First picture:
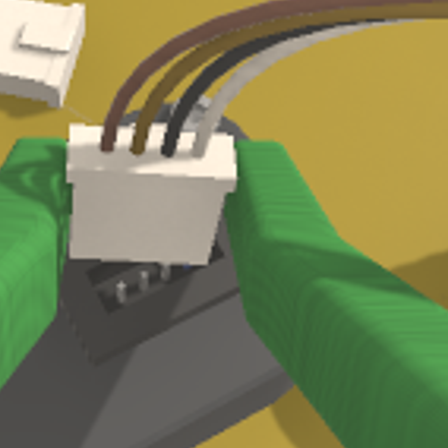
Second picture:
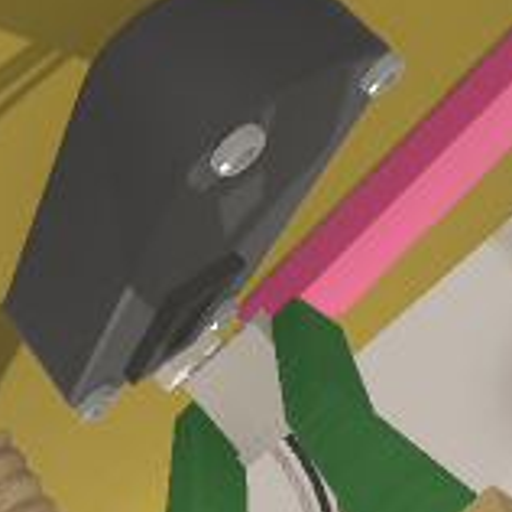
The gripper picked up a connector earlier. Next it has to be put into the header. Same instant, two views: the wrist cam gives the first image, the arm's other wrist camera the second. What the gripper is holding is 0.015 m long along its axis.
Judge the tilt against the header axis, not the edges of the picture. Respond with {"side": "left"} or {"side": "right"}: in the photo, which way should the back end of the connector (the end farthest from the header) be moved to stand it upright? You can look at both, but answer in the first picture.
{"side": "left"}
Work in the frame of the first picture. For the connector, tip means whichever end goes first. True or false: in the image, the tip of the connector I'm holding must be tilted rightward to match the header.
True
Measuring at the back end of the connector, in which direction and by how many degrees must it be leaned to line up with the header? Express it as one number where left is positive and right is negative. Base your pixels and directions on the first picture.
+4°
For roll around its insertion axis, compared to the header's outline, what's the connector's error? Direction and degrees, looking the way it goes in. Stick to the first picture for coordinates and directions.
Clockwise 28°
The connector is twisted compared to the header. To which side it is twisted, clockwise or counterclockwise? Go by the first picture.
Clockwise
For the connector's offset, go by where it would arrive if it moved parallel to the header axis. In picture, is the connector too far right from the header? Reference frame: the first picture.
No
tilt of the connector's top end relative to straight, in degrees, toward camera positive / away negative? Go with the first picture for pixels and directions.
-14°
